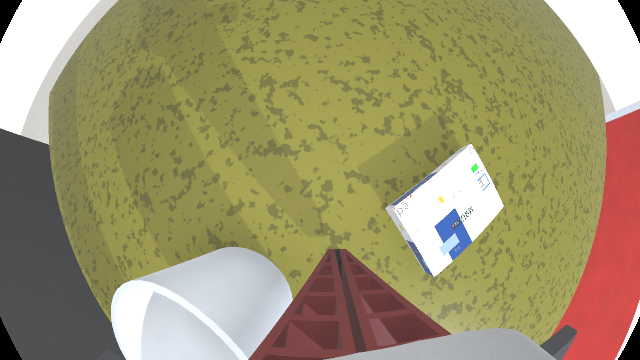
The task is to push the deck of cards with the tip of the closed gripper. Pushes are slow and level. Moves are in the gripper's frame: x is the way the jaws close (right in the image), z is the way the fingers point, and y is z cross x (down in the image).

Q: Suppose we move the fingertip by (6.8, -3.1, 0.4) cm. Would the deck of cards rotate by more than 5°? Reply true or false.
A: true
